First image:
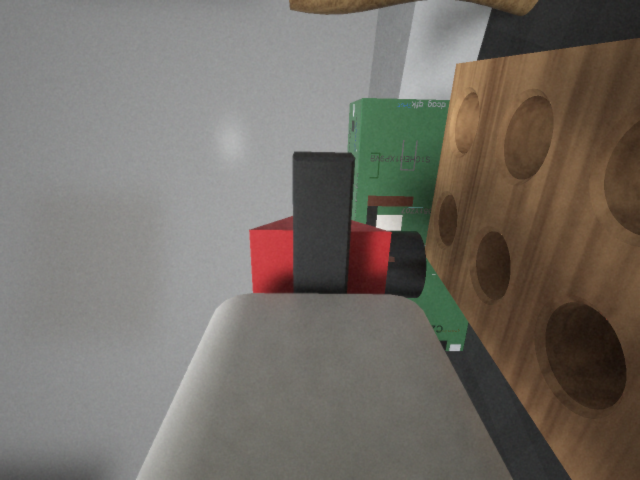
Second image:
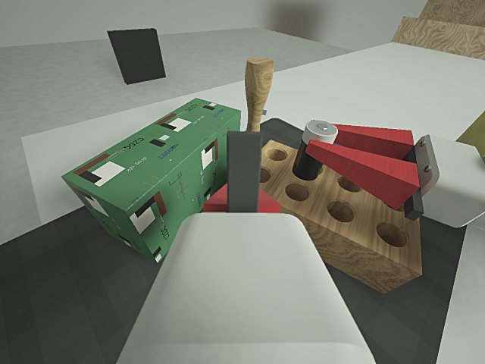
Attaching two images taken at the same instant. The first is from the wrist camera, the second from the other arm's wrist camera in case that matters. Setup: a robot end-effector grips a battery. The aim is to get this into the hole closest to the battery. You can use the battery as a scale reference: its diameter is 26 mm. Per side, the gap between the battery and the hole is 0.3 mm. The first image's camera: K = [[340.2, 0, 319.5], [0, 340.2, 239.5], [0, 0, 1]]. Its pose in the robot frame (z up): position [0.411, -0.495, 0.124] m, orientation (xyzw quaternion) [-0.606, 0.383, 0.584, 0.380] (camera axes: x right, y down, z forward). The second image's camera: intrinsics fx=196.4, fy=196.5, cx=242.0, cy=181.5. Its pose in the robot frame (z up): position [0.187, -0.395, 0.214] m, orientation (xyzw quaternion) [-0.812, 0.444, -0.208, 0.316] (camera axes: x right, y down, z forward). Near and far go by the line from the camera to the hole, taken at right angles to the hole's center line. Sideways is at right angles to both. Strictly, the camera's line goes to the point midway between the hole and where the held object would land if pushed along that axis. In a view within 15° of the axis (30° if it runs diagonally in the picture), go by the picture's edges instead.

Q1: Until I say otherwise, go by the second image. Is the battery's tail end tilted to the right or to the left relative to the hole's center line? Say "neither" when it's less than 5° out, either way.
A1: neither
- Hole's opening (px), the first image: (487,265)
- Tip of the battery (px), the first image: (415,264)
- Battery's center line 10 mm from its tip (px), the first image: (390,264)
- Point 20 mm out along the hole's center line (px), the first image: (436,264)
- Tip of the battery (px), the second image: (304,171)
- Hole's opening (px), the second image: (297,190)
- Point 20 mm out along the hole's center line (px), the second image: (302,177)
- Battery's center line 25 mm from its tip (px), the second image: (312,151)
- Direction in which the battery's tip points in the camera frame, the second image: [-0.06, 0.70, 0.71]
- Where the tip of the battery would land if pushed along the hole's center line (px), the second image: (297,190)
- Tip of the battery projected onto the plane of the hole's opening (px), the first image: (487,265)
